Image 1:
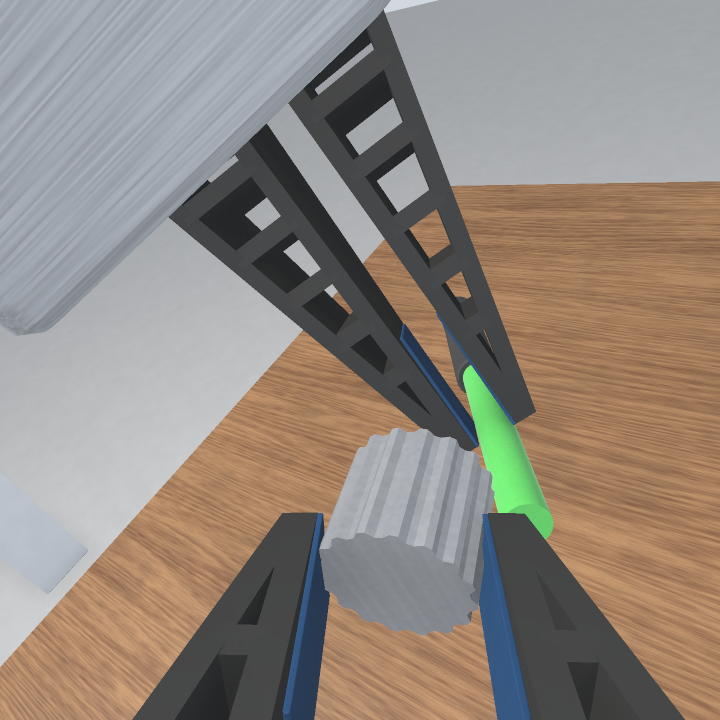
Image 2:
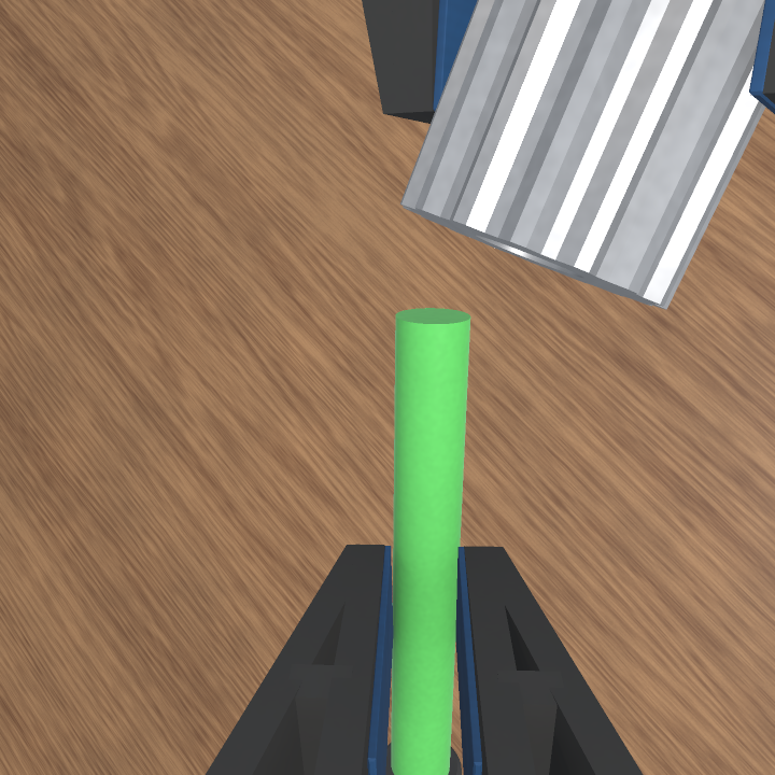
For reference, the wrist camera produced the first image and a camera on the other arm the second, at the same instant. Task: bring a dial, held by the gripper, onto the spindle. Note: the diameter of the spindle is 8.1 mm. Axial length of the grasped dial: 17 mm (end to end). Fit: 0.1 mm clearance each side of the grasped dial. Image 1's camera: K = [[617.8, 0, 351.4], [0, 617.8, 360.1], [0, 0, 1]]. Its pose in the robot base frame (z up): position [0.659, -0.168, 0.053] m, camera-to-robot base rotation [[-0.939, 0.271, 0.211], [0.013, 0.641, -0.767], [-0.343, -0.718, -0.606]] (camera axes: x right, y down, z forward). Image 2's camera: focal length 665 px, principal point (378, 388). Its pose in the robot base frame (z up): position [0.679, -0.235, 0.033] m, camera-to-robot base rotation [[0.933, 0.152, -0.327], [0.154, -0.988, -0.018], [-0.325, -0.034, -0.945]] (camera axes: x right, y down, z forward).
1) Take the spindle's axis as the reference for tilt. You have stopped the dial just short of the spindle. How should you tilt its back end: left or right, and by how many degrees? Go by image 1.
Right, 17°

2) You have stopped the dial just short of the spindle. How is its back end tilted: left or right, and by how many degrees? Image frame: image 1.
Left, 17°

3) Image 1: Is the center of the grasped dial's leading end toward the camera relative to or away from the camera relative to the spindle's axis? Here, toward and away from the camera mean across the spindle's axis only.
toward

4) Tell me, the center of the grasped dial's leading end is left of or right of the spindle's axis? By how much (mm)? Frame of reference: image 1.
14.0 mm left

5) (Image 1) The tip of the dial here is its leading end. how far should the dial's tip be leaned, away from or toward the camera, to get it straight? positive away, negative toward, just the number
+14°

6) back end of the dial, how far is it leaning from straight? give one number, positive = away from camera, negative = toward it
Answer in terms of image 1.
+14°
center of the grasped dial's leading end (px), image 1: (422, 480)
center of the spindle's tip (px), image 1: (527, 525)
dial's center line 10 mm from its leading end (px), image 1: (406, 537)
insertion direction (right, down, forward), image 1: [0.07, -0.35, 0.93]
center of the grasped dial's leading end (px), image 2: (529, 256)
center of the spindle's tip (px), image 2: (432, 315)
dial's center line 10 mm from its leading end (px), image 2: (588, 119)
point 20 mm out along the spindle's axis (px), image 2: (438, 116)
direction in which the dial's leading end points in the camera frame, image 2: [-0.36, 0.91, 0.22]
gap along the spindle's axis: 9.2 mm
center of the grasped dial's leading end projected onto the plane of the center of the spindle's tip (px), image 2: (520, 376)
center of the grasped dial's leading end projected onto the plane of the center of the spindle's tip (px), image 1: (419, 448)
